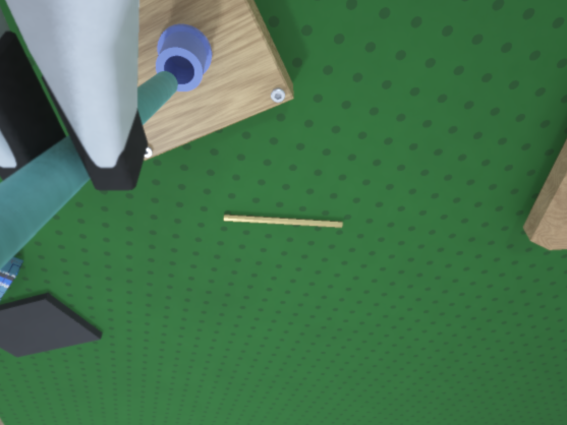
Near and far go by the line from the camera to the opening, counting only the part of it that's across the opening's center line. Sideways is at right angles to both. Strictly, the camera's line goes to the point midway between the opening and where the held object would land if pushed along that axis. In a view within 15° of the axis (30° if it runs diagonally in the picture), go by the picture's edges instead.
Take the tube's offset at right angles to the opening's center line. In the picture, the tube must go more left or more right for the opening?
More right

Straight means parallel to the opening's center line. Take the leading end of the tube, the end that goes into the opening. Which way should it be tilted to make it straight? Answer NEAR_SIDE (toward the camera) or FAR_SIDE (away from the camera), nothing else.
NEAR_SIDE

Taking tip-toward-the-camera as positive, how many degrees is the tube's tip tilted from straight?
-16 degrees

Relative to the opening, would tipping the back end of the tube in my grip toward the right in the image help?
Yes
